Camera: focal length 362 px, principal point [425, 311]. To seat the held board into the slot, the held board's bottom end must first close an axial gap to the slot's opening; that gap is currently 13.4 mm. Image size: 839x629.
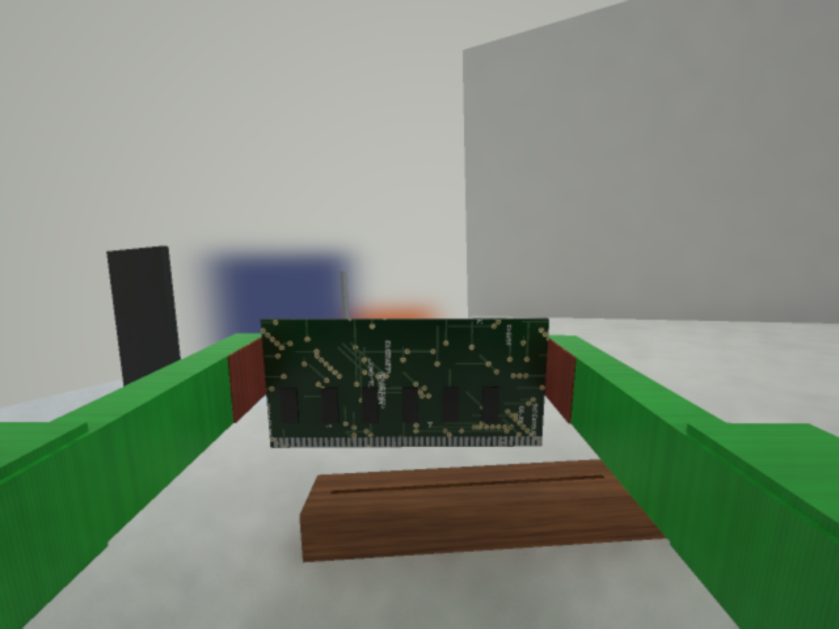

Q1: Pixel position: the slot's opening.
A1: [469, 484]
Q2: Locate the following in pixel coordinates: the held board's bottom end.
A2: [406, 446]
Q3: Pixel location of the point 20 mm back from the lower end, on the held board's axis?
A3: [406, 393]
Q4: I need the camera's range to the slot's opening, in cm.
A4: 14.4 cm
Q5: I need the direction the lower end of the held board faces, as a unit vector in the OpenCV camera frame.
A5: [0.00, 0.98, 0.17]
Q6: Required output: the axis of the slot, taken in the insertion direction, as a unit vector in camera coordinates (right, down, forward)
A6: [0.03, 0.99, 0.11]
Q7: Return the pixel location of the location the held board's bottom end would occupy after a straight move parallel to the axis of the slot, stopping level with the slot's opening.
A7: [408, 481]
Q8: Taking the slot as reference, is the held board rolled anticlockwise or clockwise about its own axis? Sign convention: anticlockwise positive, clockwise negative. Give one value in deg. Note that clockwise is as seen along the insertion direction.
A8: -2
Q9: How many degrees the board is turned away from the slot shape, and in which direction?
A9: 2° clockwise
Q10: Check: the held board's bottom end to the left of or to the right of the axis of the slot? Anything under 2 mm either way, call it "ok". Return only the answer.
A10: Left
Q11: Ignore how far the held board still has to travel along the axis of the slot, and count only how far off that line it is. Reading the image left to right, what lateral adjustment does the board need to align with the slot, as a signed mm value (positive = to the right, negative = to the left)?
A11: +22.0 mm
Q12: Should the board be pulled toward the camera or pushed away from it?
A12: pulled
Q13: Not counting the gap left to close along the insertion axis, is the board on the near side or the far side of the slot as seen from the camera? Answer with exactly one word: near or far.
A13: far
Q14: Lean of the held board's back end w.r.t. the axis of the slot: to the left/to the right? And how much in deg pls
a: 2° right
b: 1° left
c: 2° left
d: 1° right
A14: a
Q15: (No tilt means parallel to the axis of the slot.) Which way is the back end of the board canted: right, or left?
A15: It's canted right.
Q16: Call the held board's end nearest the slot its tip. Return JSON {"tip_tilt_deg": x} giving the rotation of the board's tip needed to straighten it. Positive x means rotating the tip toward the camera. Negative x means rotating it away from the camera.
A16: {"tip_tilt_deg": 4}
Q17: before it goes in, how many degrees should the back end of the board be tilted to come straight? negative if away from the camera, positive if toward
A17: -4°
